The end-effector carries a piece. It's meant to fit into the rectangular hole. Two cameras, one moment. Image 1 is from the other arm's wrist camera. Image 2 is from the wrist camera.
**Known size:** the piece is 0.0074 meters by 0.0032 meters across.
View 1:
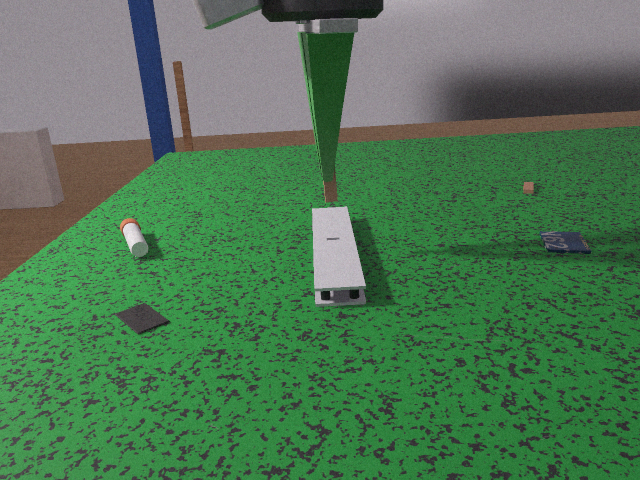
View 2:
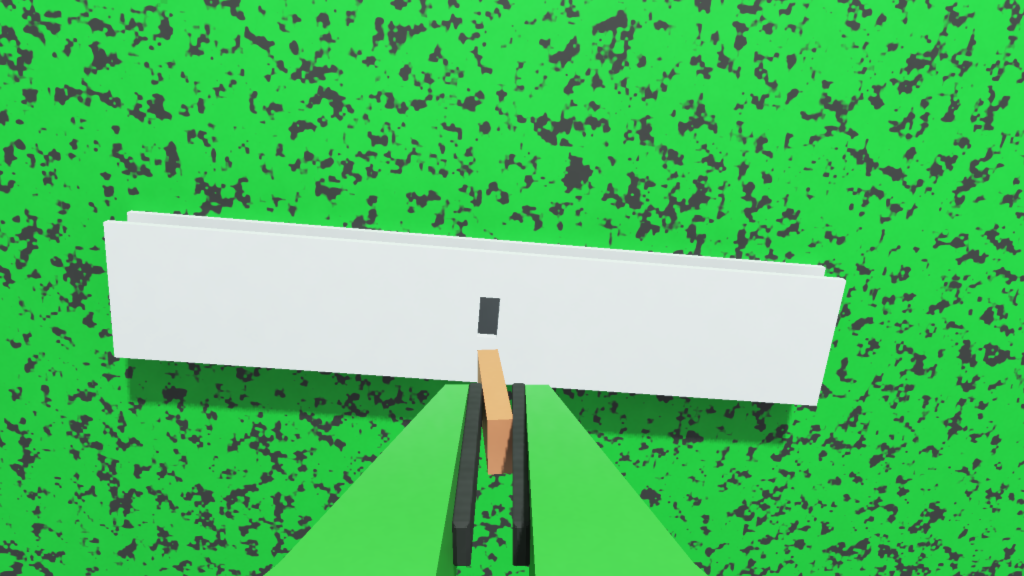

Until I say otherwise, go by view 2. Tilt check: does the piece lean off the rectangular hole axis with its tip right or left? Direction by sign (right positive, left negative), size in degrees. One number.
-4
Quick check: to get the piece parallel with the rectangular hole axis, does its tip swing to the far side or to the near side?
near side
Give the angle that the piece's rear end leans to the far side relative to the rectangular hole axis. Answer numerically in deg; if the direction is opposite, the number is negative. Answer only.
-2
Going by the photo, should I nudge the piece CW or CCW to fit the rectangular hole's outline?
Nudge it 5° CW.
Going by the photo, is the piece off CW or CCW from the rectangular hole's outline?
It's off 5° CCW.
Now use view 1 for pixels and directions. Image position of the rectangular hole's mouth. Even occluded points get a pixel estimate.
[333, 238]
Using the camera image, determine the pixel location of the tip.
[331, 201]
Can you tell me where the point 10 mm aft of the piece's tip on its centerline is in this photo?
[330, 185]
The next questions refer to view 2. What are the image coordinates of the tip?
[487, 371]
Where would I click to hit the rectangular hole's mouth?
[488, 317]
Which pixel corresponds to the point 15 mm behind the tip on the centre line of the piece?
[494, 414]
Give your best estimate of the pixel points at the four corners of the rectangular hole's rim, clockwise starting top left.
[480, 296], [500, 298], [496, 338], [477, 336]
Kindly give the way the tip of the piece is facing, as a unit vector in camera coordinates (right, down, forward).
[-0.10, -0.27, 0.96]
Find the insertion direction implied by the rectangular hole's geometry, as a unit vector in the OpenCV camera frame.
[-0.03, -0.30, 0.95]
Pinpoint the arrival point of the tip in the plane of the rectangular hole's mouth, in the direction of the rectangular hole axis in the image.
[488, 318]
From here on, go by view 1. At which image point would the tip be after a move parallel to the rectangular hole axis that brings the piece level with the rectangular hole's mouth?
[333, 238]
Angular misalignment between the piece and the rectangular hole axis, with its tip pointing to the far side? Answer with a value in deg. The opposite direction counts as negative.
-4
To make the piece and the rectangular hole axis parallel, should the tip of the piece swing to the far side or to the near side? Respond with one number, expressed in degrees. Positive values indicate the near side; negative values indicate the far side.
-4
